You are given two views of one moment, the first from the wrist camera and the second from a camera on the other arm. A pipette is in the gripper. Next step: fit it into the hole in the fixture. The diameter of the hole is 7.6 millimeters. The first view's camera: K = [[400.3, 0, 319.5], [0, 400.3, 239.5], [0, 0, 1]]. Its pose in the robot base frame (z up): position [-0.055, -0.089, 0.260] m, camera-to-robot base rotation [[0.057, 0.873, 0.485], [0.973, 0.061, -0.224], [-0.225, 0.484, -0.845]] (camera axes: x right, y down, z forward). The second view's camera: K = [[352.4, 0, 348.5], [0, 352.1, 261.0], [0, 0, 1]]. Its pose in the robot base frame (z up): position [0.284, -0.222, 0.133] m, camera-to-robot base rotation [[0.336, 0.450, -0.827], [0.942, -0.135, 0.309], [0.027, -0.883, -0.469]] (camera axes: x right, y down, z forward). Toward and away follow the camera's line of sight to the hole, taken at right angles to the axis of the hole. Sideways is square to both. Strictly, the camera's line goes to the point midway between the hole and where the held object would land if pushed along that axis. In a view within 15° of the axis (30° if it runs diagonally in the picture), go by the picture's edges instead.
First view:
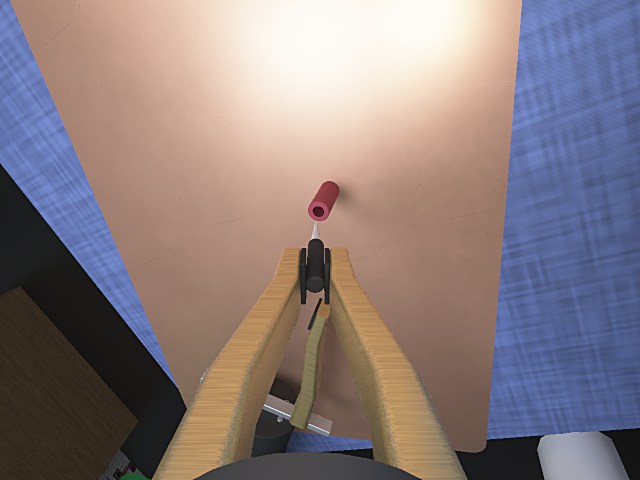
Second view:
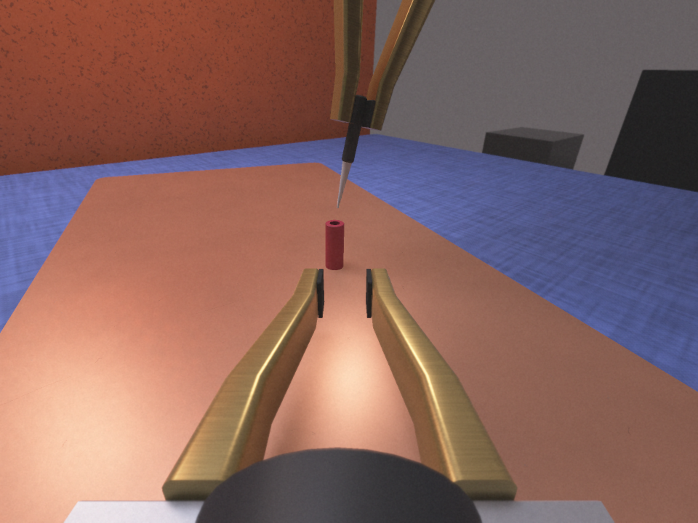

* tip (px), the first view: (316, 222)
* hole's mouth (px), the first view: (318, 211)
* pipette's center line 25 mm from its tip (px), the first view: (316, 239)
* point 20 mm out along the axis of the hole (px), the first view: (310, 225)
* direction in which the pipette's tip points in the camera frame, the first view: [0.00, -0.42, 0.91]
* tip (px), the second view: (337, 207)
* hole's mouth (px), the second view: (334, 223)
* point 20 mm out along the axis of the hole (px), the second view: (335, 196)
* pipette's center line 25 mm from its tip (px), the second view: (345, 172)
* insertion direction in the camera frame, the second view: [-0.03, 0.88, 0.47]
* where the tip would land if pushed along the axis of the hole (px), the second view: (337, 223)
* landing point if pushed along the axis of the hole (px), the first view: (320, 213)

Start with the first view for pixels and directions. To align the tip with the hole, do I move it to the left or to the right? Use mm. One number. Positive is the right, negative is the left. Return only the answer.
-2

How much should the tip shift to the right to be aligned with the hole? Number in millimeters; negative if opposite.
-2

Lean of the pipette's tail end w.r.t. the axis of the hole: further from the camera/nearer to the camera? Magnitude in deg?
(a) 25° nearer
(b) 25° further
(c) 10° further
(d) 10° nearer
d

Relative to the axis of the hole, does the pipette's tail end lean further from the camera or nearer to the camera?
nearer

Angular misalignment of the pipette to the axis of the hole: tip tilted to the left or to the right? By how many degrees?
9° left

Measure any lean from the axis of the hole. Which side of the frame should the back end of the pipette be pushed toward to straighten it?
Left

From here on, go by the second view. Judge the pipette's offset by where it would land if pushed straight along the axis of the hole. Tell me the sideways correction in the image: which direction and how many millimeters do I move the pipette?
Left, 2 mm
